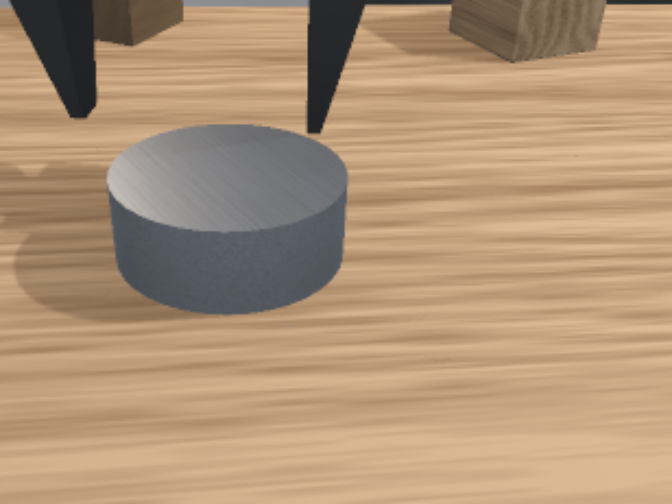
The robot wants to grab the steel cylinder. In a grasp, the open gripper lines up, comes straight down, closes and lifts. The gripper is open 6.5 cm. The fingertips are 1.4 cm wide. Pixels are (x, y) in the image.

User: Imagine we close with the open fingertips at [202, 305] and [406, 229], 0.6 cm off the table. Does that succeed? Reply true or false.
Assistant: false
